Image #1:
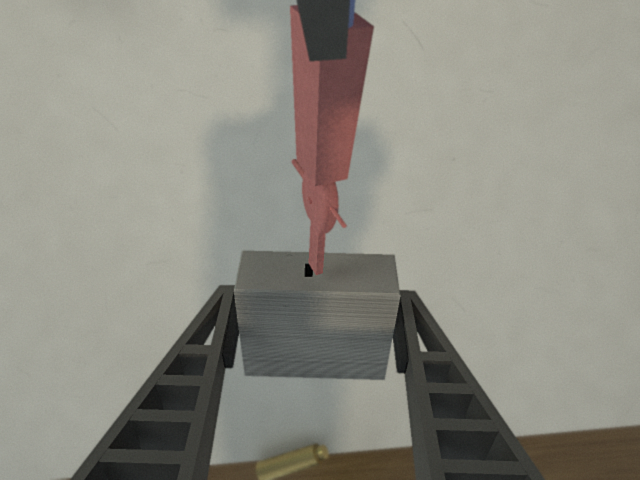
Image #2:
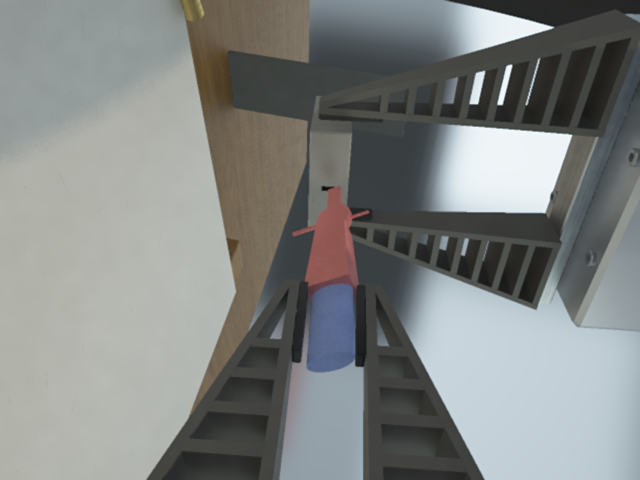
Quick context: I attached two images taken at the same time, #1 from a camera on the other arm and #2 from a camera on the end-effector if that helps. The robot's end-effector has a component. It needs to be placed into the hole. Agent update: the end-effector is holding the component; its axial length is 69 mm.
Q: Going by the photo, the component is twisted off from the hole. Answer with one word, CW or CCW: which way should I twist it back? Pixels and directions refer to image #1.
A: CW
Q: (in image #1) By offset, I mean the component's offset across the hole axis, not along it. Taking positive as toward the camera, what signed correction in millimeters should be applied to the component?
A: -2 mm
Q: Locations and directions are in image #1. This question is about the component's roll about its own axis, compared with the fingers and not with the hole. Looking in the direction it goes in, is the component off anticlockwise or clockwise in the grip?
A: anticlockwise
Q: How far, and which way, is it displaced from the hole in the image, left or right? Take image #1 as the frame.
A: 1 mm right
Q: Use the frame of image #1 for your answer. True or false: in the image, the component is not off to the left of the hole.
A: True
